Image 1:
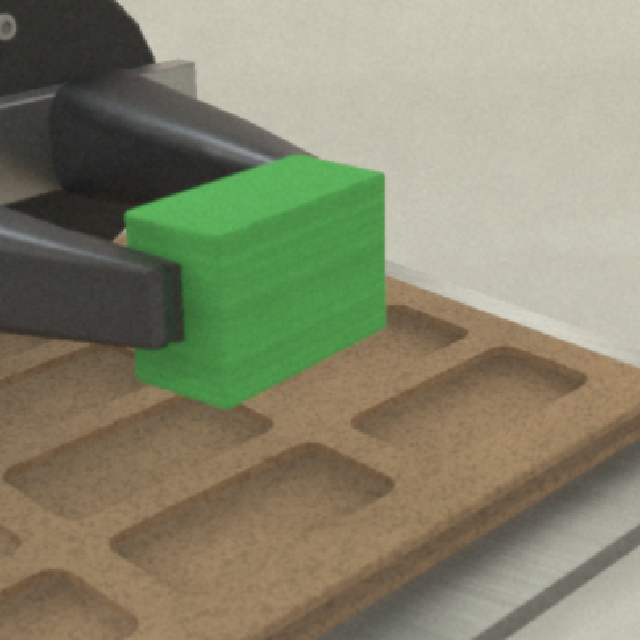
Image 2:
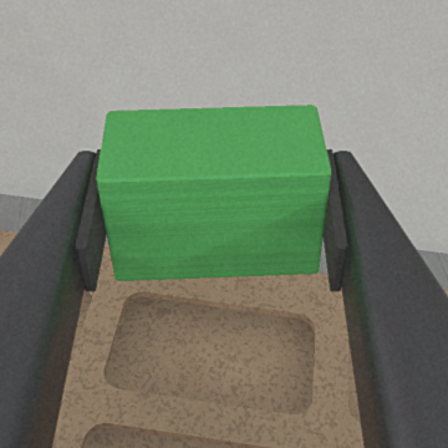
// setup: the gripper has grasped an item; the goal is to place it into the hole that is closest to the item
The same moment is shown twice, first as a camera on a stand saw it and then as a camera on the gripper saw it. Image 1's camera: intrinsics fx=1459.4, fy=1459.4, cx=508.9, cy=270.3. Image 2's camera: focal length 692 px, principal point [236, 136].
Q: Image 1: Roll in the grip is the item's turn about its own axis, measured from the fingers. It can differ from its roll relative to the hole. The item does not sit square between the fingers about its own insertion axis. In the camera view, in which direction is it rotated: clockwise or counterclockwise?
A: Counterclockwise
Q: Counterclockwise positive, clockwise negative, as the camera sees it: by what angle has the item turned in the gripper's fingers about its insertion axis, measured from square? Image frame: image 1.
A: 2.7°
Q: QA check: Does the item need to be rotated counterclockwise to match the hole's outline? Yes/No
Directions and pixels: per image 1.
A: No
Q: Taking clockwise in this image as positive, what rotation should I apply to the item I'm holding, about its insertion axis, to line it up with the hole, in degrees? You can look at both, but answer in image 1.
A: +9.8°
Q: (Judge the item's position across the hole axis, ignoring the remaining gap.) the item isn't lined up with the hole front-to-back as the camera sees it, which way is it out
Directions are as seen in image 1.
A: forward, toward the camera
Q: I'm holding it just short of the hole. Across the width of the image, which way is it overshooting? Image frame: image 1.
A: To the right.
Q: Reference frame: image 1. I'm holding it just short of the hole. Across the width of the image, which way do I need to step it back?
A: To the left.
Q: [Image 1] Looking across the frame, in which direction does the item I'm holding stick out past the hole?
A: To the right.
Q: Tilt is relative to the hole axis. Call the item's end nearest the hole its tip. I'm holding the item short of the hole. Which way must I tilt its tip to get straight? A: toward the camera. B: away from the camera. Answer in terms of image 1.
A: B
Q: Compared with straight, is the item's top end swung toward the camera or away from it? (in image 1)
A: The top end is swung away from the camera.
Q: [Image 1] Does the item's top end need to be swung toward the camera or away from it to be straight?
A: The top end needs to be swung toward the camera.
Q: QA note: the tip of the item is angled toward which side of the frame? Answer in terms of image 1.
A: Left
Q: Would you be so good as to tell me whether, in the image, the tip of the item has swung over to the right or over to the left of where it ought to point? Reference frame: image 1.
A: It has swung 2.8° over to the left.
